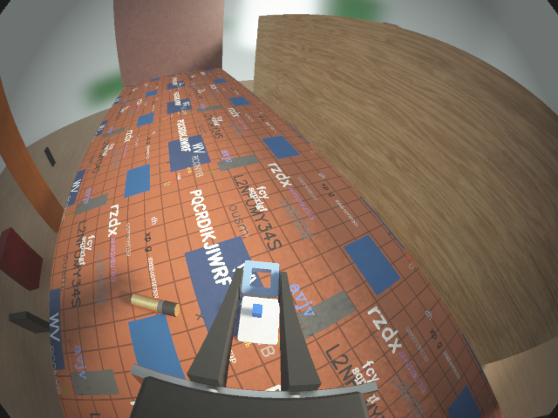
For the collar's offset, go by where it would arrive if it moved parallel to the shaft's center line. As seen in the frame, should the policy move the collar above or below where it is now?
Below

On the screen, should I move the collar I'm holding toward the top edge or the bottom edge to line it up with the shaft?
bottom
